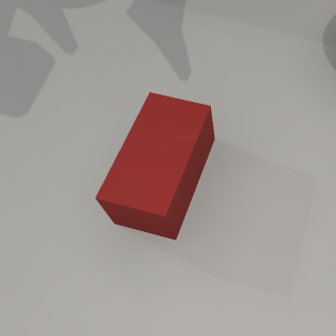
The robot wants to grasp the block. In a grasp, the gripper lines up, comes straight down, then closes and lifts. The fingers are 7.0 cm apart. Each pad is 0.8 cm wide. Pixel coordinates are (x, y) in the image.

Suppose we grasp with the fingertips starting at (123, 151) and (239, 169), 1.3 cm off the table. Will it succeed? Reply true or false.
true
